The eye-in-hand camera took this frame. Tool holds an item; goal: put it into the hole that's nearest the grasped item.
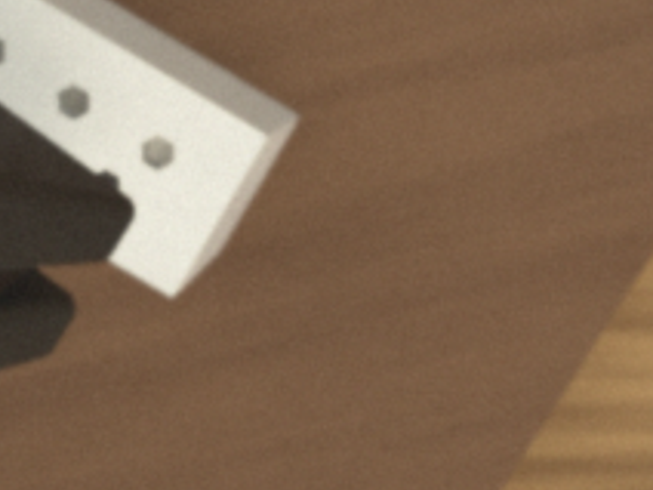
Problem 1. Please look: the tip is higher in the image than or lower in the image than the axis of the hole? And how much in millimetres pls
0.5 mm lower

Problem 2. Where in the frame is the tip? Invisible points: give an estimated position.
(105, 185)

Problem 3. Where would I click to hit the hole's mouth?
(157, 152)

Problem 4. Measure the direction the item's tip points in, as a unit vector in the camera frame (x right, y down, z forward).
[0.00, -0.14, 0.99]

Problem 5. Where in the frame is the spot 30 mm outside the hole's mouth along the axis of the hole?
(89, 184)
